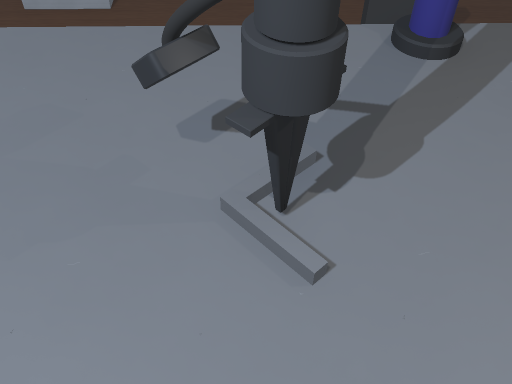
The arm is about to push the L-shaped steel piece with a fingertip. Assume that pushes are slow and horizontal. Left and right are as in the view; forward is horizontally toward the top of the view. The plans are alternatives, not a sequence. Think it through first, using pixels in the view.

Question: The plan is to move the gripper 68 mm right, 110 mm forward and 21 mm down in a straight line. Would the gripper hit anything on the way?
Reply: Path of the gripper's tip: (280, 209) to (340, 146)
Height above the table: 9 mm to -13 mm
After 54 mm, a finger hits the table at (309, 181).
Answer: Yes.

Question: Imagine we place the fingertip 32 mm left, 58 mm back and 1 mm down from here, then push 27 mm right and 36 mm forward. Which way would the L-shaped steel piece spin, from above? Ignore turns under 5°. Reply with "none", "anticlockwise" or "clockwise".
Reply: Center of mass: (273, 205)
Path: (243, 263) to (275, 229)
Looking along the push, its line passes 17 mm right of the center of mass.
Pushing on the right turns it counterclockwise.
Answer: anticlockwise
